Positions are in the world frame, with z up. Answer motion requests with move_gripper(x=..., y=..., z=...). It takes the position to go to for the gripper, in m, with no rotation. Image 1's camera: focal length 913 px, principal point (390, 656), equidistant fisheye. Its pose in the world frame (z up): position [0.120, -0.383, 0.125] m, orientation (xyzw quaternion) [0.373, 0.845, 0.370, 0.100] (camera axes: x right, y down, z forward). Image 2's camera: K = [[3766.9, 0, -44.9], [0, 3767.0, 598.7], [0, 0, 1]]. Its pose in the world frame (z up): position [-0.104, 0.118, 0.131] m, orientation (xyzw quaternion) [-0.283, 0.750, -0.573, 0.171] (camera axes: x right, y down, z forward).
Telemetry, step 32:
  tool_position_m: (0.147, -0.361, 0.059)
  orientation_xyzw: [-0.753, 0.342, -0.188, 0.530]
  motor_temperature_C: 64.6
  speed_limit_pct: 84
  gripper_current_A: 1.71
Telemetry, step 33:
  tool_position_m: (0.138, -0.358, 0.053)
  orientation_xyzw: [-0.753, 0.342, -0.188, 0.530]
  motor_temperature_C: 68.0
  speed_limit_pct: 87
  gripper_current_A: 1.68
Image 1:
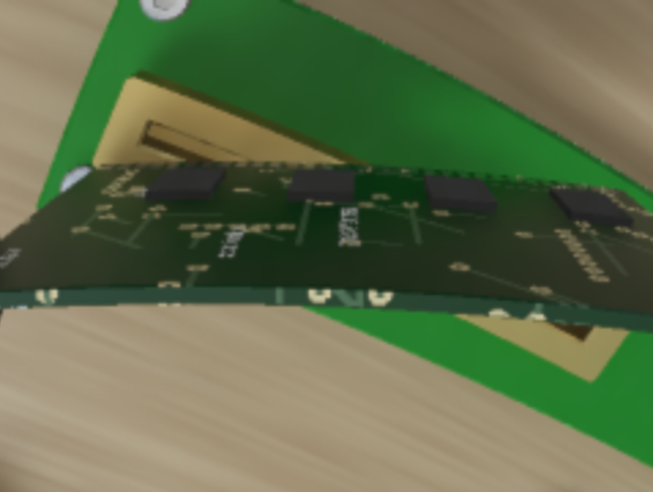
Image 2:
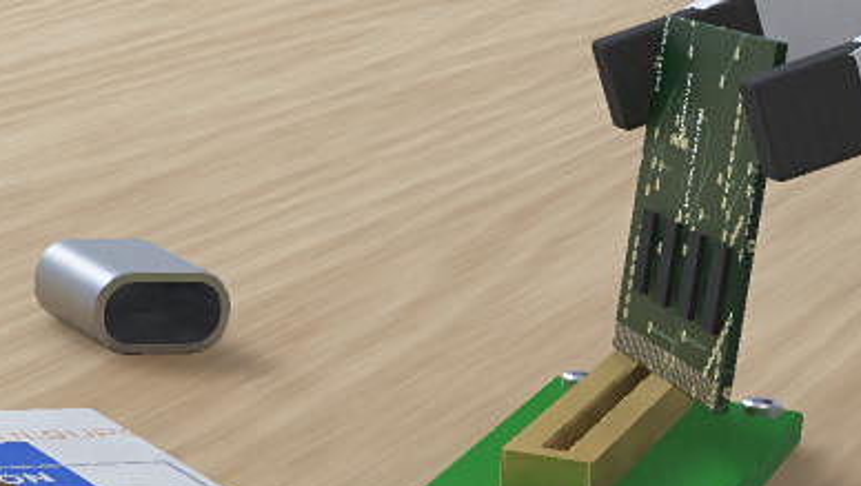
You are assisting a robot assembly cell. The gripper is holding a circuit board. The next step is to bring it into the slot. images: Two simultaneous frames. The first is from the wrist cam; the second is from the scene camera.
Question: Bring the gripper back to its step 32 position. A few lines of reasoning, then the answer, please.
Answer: Now at (0.138, -0.358, 0.053)
Move by (0.009, -0.003, 0.006)
x: 0.138 + 0.009 = 0.147
y: -0.358 - 0.003 = -0.361
z: 0.053 + 0.006 = 0.059
Answer: move_gripper(x=0.147, y=-0.361, z=0.059)
